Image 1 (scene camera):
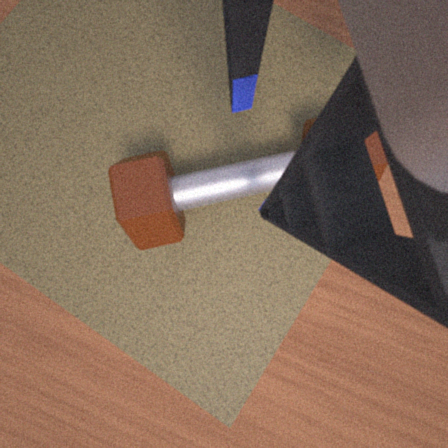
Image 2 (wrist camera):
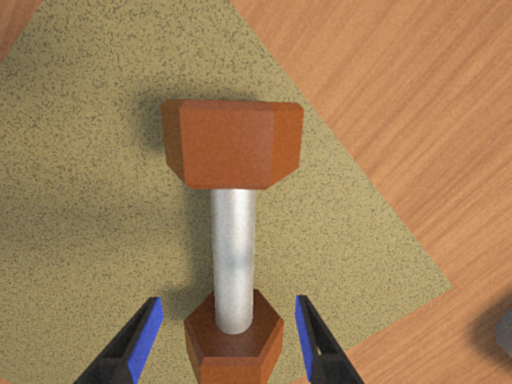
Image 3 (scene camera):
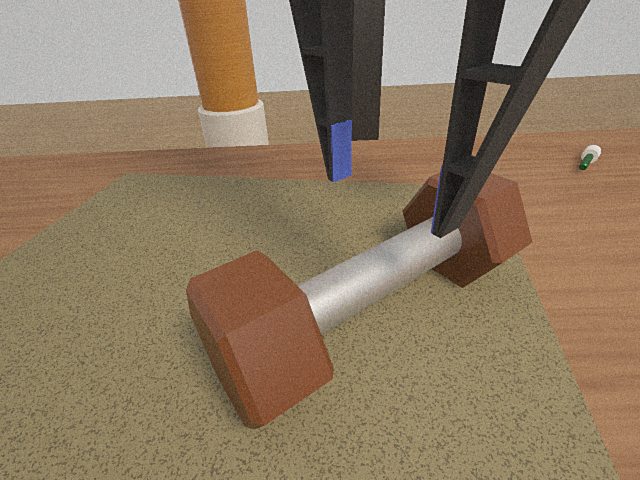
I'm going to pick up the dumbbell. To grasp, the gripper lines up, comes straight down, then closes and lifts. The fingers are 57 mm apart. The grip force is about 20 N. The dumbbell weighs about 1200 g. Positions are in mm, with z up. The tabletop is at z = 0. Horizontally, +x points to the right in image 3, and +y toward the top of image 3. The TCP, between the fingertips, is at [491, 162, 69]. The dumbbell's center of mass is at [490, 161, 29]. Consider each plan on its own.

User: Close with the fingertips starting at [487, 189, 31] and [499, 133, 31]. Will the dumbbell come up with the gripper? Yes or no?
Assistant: No

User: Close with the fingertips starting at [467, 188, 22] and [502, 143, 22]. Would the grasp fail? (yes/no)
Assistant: no

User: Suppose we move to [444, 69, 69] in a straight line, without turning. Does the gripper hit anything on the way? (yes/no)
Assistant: no
